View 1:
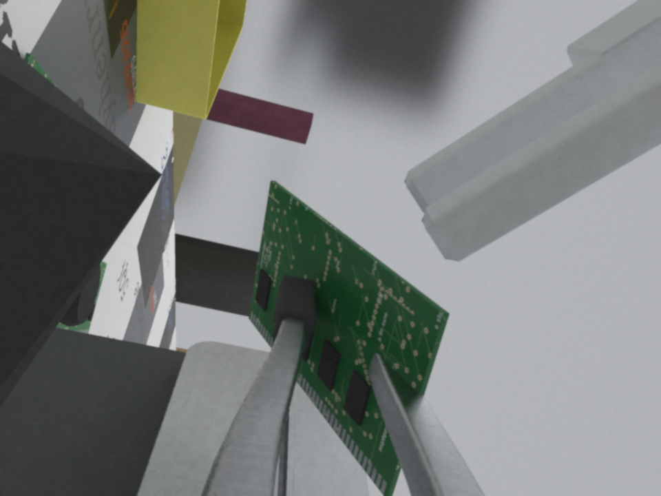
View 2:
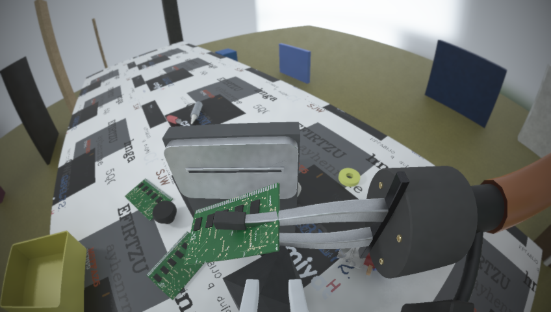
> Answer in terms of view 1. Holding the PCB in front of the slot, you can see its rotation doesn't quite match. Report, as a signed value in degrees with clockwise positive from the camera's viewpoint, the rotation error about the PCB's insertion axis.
-28 degrees
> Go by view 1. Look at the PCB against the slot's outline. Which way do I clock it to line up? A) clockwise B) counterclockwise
A
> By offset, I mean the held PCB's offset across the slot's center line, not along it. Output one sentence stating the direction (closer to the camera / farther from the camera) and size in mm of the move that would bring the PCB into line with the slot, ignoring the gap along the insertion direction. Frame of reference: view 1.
Move it 4 mm farther from the camera.
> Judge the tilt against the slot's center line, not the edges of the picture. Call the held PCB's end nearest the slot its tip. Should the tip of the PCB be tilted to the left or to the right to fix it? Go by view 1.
The tip should be tilted to the left.
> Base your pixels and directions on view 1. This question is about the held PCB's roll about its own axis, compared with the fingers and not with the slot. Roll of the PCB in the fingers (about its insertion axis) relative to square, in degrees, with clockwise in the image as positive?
-28°
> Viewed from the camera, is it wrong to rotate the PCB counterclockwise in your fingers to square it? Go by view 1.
Yes
